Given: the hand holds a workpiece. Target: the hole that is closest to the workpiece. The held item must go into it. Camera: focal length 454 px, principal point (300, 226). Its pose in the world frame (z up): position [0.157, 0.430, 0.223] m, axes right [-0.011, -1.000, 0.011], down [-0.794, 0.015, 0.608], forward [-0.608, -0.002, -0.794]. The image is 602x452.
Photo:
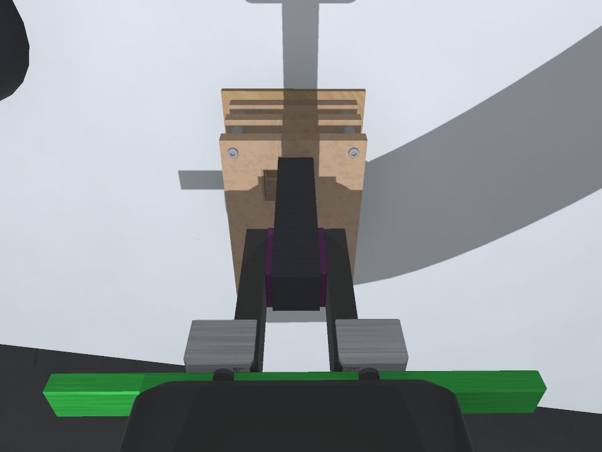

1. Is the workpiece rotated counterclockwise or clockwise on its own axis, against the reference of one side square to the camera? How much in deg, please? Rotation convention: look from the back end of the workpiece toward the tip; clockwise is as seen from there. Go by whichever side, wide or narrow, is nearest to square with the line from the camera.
0 deg
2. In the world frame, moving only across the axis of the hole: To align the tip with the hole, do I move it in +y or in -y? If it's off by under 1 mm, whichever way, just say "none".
+y
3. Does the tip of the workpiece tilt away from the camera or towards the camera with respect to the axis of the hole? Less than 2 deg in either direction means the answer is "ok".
ok
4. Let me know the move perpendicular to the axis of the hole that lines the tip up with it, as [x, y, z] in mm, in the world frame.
[-8.3, 6.2, 0.0]
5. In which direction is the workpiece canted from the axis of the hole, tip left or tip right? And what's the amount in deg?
0 deg
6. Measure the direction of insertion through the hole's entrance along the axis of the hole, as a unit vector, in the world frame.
[0.00, 0.00, -1.00]
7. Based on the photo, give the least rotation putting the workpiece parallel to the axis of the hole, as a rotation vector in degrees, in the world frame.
[0, 0, 0]
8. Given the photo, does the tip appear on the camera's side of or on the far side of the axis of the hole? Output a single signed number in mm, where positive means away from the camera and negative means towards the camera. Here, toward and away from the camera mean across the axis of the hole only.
-8.6
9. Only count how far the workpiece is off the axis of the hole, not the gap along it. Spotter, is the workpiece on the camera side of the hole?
Yes
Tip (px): (295, 172)
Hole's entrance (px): (282, 186)
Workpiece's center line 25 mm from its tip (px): (295, 205)
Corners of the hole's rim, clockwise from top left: (263, 171), (300, 171), (300, 201), (264, 201)
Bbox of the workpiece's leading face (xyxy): [278, 157, 313, 187]
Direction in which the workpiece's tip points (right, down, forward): [-0.01, -0.61, 0.79]
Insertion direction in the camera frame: [-0.01, -0.61, 0.79]
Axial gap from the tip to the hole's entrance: 1.6 mm
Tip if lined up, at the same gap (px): (282, 188)
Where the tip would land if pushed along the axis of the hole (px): (295, 170)
